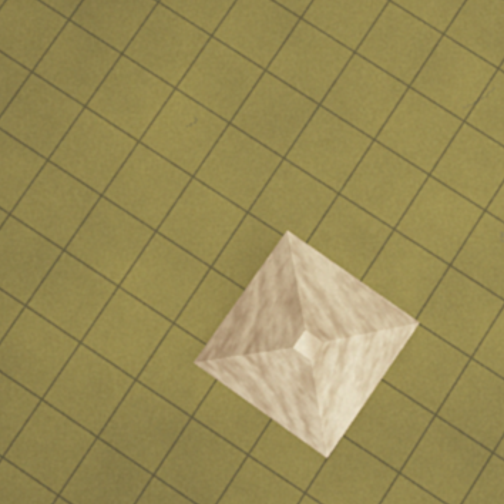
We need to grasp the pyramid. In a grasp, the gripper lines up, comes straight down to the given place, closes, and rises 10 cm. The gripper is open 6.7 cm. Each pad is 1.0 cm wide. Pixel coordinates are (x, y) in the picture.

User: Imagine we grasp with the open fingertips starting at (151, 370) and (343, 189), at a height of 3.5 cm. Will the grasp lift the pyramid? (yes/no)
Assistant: no
